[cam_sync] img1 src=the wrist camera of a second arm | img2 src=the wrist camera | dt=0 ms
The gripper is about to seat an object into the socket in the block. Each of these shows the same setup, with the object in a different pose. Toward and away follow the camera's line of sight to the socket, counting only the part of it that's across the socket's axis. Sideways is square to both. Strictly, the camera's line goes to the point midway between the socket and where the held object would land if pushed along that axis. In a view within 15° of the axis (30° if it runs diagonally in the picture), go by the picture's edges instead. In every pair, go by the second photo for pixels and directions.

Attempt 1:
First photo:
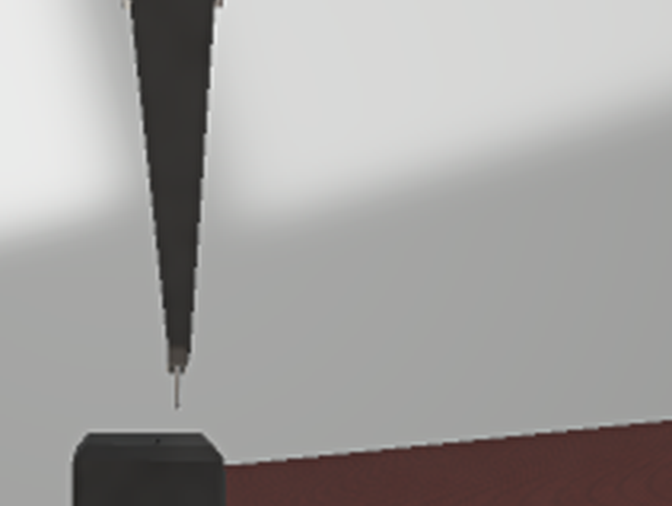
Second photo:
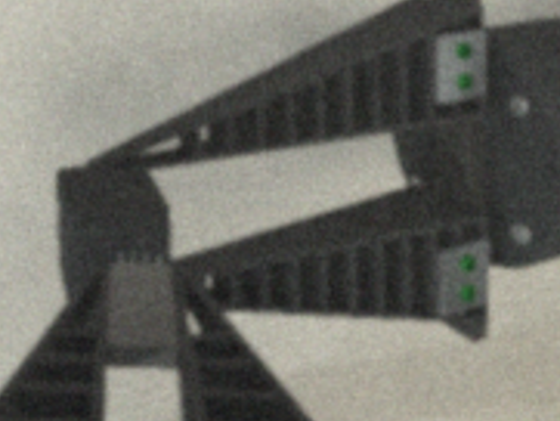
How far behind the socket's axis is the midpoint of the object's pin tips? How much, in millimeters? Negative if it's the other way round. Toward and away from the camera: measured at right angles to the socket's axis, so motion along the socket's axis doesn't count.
-3.5
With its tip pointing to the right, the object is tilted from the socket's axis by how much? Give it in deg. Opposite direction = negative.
10
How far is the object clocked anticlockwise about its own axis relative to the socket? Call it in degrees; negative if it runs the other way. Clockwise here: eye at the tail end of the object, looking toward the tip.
-4
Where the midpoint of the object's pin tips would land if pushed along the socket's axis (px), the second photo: (134, 243)
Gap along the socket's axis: 5.7 mm

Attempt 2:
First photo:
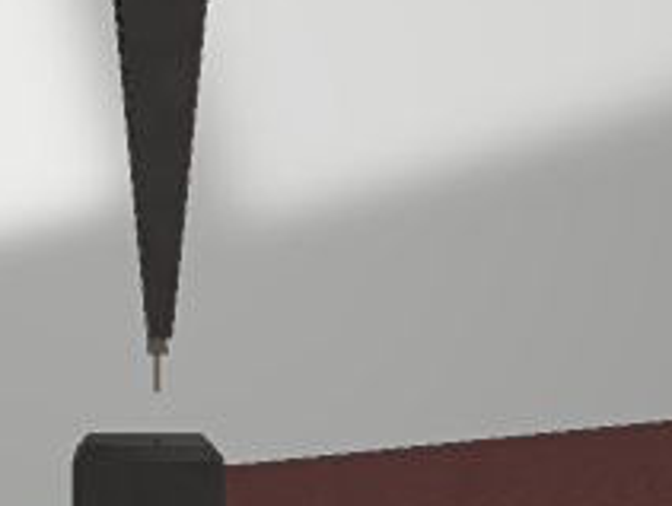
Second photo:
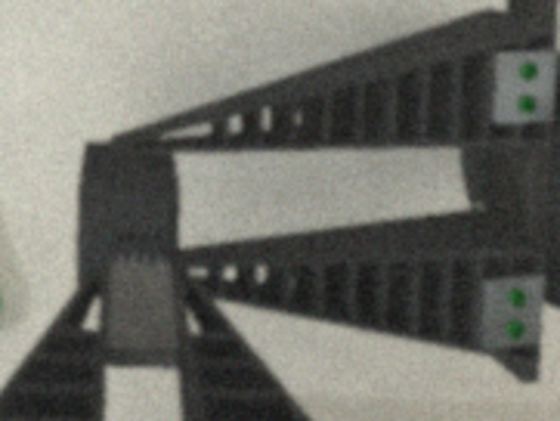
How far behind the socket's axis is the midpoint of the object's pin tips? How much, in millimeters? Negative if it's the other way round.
0.0
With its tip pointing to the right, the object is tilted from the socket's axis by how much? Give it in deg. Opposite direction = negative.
0
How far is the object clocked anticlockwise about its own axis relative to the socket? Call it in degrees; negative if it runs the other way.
0
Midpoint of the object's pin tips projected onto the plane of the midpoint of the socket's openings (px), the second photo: (138, 237)
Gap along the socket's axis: 8.2 mm

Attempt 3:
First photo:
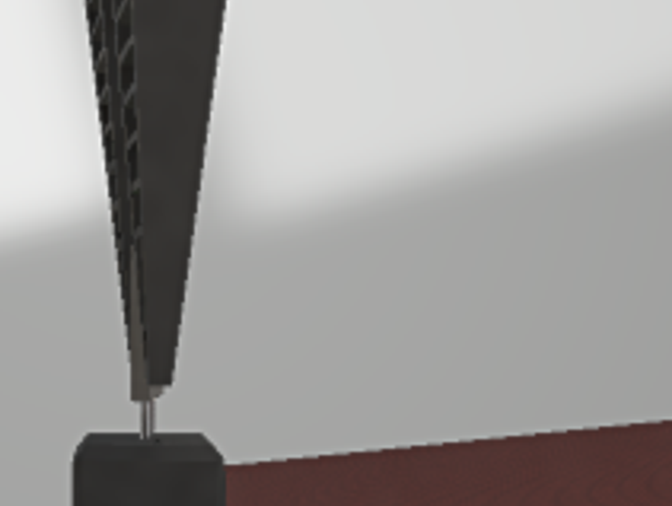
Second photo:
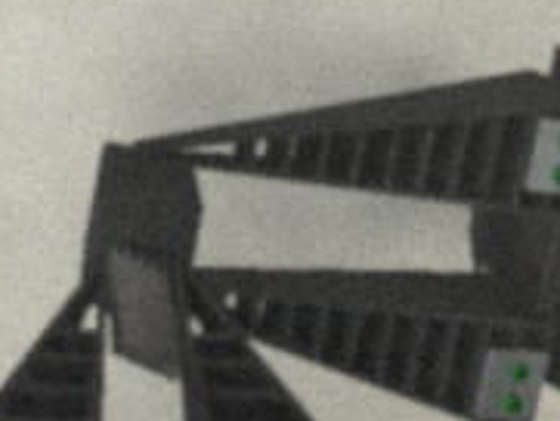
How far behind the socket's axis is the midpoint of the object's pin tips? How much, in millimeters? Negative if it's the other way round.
0.5
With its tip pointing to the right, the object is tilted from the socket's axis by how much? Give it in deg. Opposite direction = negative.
-3
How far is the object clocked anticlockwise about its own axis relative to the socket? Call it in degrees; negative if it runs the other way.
-16
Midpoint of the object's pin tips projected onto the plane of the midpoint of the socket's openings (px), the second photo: (133, 254)
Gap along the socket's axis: 0.4 mm

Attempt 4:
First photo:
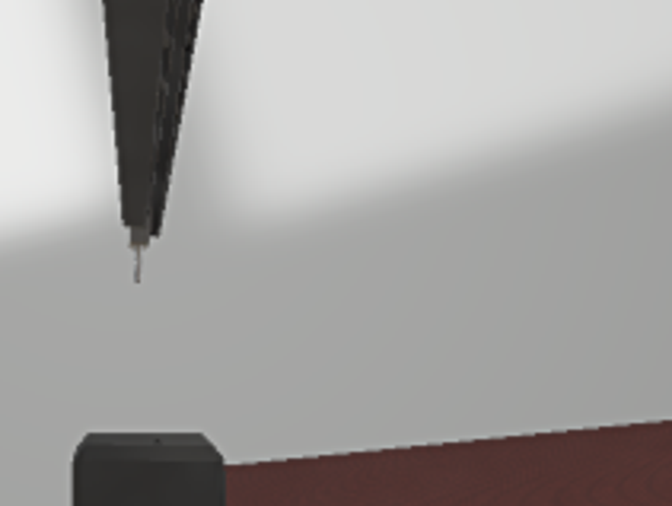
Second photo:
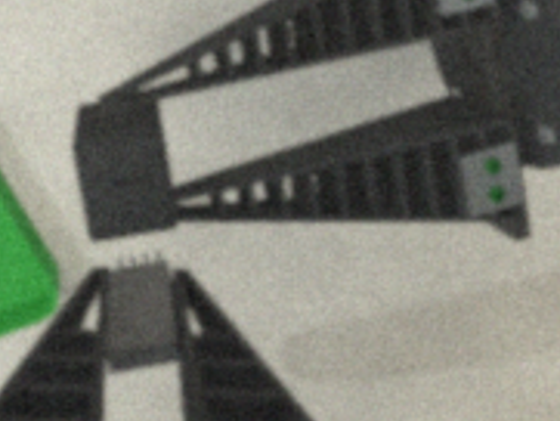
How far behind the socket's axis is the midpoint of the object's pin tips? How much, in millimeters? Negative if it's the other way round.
3.5
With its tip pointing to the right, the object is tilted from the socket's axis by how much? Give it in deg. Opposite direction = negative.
0
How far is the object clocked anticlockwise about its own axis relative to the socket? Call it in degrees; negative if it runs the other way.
1
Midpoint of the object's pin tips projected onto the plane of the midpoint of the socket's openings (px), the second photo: (136, 195)
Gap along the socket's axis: 27.6 mm

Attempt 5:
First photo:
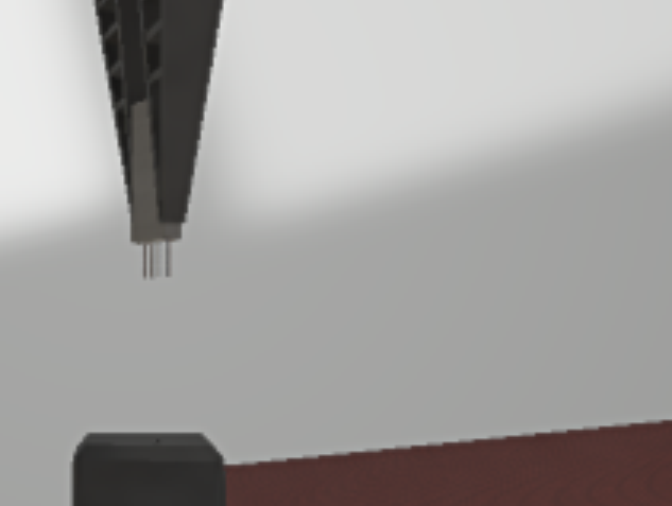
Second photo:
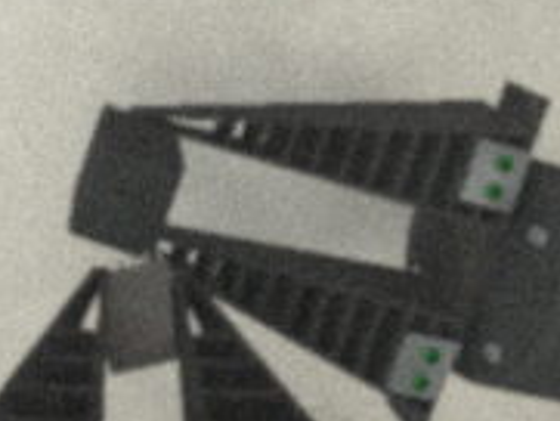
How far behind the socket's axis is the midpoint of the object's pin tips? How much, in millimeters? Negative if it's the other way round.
0.1
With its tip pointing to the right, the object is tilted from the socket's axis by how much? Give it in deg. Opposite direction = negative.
0
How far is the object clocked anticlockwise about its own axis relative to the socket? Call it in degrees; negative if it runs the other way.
33
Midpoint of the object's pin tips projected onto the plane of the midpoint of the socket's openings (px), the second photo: (137, 198)
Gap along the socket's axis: 28.4 mm

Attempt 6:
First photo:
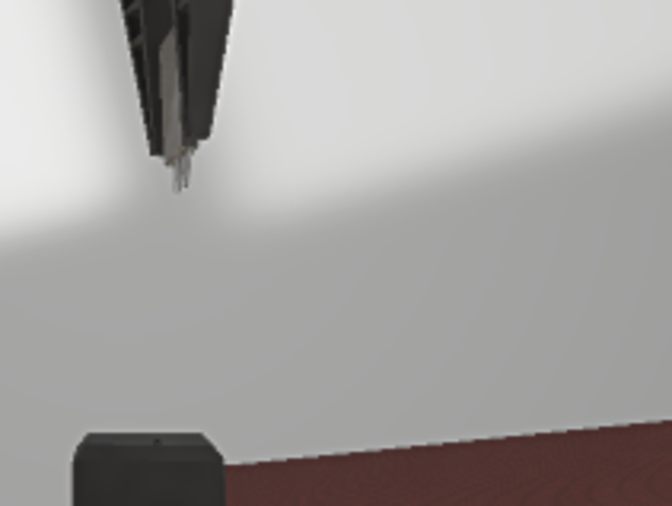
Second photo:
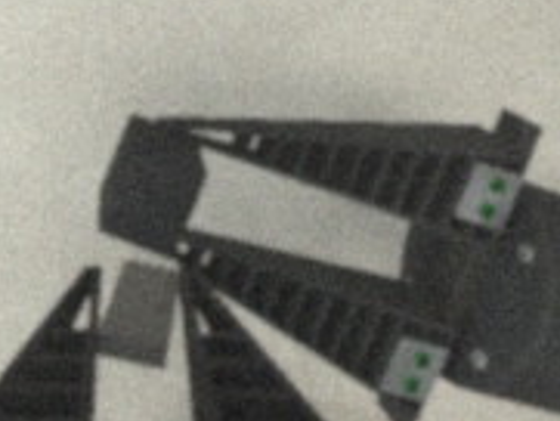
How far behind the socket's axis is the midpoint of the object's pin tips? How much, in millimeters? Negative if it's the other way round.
-7.7
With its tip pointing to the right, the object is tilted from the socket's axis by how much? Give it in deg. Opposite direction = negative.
9
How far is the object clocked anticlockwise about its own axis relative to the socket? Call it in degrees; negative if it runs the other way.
15
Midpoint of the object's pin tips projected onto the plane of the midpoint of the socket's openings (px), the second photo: (148, 173)
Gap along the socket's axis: 46.0 mm
